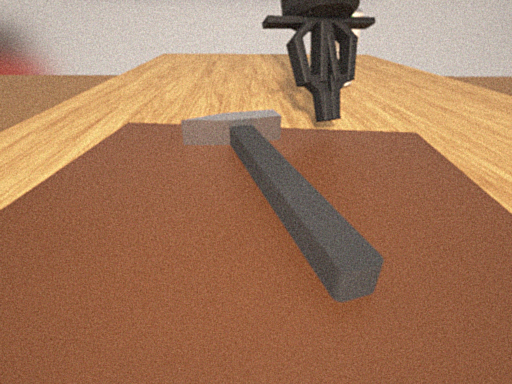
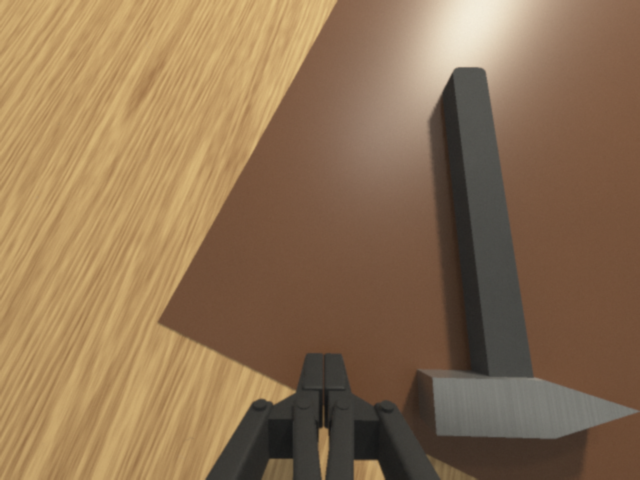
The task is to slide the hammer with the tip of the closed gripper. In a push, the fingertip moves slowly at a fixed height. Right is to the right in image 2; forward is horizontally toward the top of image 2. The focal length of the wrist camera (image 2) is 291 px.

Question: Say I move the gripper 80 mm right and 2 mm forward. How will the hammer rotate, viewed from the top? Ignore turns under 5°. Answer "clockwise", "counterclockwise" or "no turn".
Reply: no turn
